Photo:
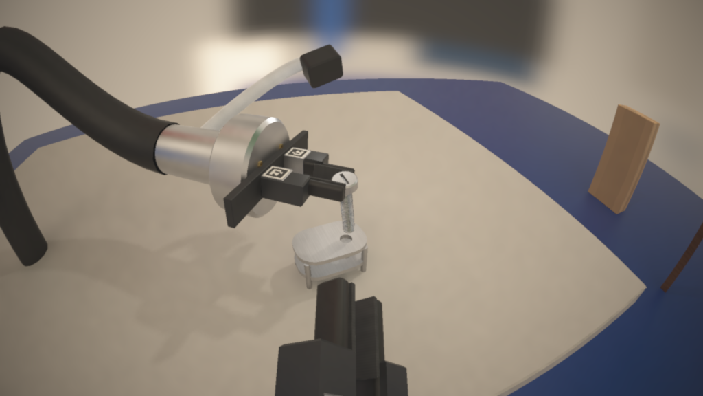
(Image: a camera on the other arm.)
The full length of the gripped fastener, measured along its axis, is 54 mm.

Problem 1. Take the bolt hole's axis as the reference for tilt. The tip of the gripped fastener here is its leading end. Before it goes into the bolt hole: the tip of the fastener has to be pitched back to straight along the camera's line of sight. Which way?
Toward the lens
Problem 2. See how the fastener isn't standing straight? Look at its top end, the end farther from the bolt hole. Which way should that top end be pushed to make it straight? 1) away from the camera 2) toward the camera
1
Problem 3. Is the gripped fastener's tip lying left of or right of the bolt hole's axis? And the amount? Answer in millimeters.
2.4 mm right
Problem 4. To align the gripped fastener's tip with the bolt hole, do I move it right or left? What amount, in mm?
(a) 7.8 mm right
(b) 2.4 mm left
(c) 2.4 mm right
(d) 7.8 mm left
b
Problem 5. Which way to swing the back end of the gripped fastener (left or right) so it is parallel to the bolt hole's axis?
Right
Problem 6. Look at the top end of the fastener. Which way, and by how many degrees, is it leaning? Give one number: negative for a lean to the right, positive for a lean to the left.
+4°
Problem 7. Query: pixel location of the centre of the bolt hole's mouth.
(345, 238)
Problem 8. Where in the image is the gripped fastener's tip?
(348, 229)
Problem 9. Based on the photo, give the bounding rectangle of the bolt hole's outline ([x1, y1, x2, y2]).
[339, 234, 352, 242]
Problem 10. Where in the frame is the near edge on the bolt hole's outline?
(345, 242)
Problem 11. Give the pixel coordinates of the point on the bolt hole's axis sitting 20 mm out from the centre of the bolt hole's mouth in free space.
(346, 220)
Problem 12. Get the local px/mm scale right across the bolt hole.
1.2
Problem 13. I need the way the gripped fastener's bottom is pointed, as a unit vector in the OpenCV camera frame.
[0.05, 0.73, 0.68]
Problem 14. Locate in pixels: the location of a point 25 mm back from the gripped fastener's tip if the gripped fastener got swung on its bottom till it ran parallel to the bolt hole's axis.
(349, 204)
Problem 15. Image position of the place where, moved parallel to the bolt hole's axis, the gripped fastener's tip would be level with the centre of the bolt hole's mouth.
(348, 239)
